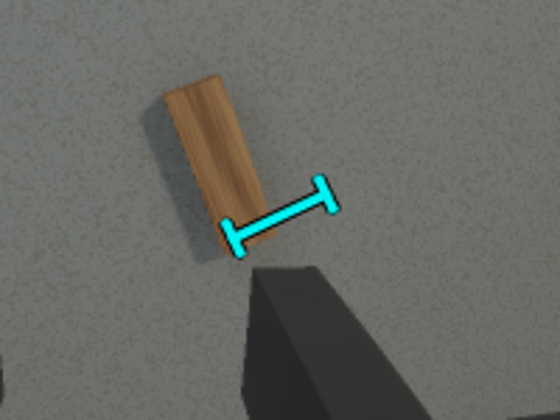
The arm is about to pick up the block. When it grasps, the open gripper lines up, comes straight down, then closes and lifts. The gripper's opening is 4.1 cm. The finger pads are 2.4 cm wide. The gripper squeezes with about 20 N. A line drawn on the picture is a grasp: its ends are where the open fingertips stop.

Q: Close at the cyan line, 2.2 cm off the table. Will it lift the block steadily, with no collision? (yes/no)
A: no
